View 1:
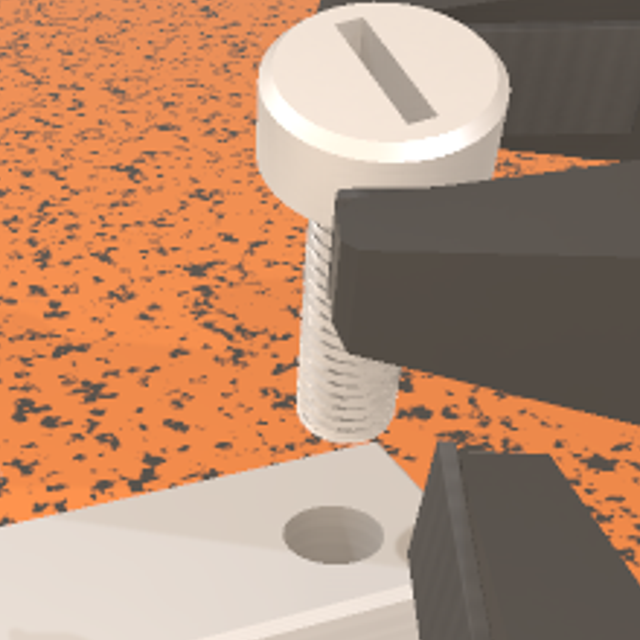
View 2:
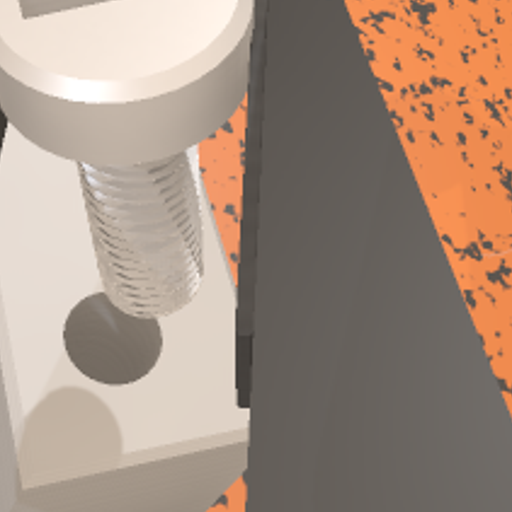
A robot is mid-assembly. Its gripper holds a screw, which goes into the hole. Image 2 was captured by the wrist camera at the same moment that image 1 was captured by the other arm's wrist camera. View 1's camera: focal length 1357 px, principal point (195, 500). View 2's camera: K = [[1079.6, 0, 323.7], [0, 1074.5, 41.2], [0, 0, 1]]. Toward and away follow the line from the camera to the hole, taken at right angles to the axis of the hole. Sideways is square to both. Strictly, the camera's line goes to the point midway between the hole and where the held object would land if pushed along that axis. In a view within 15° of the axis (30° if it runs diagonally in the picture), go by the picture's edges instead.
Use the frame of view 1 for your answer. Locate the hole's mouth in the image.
(333, 534)

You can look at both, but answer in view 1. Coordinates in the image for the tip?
(344, 407)

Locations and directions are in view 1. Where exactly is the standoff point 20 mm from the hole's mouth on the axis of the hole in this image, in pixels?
(338, 365)

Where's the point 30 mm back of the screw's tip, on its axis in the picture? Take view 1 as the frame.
(372, 167)

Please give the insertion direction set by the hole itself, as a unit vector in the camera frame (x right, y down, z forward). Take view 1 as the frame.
[0.03, 0.83, 0.56]

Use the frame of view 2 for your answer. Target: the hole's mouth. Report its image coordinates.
(113, 336)

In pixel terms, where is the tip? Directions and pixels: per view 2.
(153, 273)

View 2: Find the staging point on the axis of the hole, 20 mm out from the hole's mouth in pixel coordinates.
(168, 243)

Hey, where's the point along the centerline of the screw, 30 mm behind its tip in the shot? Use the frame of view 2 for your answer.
(127, 74)

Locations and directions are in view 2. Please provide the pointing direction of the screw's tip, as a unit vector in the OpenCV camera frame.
[-0.05, 0.66, 0.75]

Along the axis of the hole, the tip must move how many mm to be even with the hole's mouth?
15 mm

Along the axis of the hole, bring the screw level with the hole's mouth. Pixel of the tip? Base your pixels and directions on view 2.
(112, 342)

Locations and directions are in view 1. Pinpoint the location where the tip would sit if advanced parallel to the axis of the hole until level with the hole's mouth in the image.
(340, 534)

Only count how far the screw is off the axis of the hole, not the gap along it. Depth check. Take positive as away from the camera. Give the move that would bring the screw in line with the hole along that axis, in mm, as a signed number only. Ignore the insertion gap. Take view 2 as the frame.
+1

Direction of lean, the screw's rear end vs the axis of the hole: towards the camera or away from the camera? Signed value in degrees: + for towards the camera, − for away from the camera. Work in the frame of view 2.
8.2

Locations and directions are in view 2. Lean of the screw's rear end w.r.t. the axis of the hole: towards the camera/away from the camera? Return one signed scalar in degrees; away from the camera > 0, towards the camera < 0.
-8.2

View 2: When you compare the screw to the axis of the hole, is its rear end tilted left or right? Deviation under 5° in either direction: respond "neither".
Left
